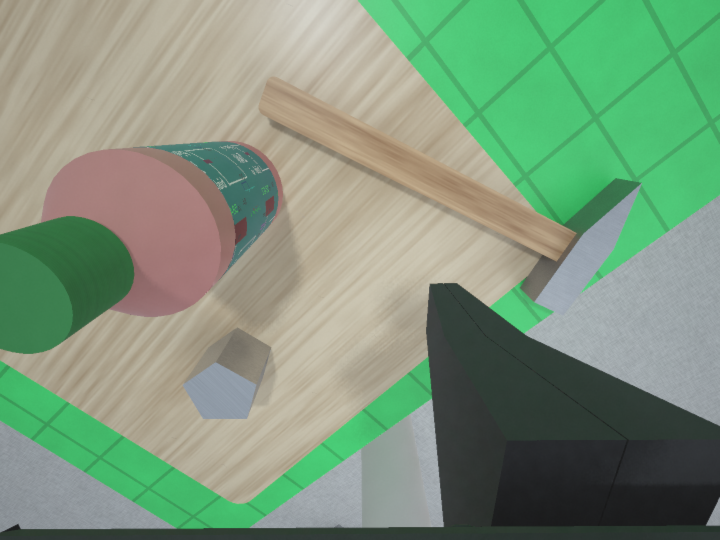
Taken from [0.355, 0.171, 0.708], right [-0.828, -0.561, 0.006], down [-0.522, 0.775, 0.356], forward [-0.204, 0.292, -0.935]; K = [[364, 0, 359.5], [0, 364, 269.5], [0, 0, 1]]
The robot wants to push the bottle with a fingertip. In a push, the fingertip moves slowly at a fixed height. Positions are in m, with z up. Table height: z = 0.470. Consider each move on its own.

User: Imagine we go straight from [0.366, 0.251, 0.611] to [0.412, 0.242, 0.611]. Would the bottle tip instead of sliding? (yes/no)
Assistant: yes

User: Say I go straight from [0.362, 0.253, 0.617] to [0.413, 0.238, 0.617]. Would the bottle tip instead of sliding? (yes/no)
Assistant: yes
